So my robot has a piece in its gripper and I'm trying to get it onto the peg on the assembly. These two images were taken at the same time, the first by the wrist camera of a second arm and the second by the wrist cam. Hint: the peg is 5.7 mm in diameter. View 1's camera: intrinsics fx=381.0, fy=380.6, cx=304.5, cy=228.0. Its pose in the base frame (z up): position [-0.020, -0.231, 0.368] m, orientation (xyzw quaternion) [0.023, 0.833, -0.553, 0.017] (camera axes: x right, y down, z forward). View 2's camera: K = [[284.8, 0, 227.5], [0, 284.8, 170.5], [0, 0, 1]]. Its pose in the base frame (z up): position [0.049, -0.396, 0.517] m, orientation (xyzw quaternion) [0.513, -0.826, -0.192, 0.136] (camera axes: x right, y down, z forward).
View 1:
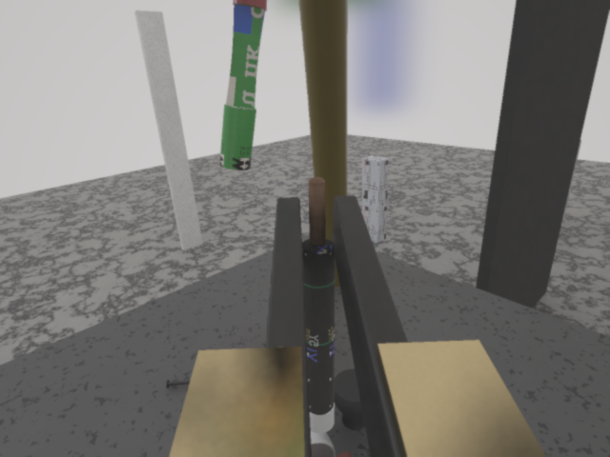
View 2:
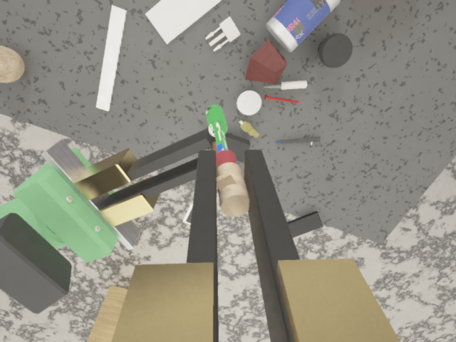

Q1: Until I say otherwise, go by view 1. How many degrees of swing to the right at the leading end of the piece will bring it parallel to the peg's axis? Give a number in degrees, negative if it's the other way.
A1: 10

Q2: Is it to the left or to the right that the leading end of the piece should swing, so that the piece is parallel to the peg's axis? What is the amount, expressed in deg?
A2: right, 10°

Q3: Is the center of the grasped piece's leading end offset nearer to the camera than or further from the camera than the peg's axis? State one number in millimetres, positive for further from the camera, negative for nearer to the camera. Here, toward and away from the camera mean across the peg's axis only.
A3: 17

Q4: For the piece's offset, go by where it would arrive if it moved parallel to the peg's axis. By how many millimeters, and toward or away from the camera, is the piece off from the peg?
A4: 17 mm away from the camera.
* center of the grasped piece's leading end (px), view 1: (234, 166)
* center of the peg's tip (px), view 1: (316, 178)
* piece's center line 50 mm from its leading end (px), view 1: (249, 16)
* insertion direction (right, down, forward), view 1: [0.02, 0.92, 0.39]
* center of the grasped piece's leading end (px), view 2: (214, 112)
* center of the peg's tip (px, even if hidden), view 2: (214, 158)
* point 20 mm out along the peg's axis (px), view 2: (214, 171)
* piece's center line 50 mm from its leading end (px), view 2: (224, 156)
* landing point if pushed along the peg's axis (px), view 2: (214, 112)
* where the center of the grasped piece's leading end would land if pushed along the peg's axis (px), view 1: (235, 169)

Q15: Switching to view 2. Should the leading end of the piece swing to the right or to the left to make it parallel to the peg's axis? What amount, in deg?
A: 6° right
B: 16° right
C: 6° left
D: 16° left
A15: A

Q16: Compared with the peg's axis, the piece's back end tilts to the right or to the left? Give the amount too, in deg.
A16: right, 6°
